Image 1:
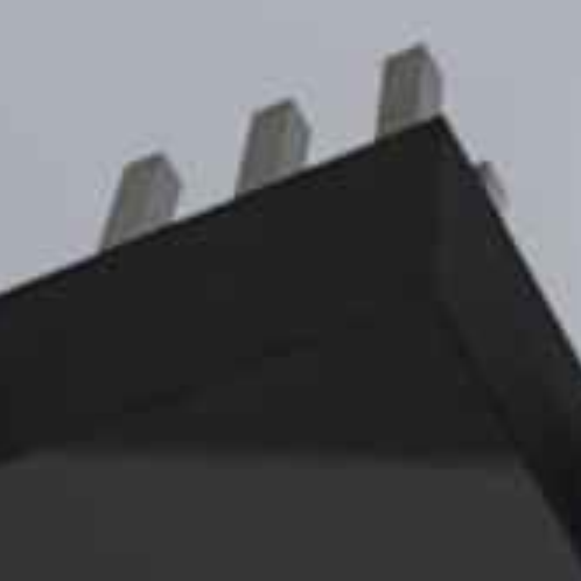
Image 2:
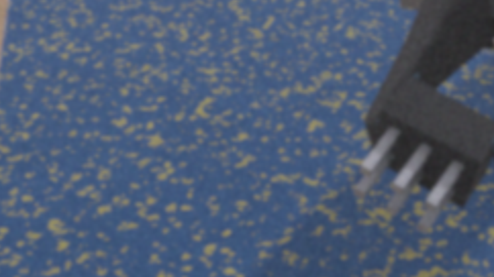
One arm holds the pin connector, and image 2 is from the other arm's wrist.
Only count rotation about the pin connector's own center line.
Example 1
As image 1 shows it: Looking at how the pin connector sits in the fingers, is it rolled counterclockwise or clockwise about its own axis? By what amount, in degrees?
26 degrees counterclockwise

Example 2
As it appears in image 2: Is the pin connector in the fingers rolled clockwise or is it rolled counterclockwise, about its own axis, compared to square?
clockwise
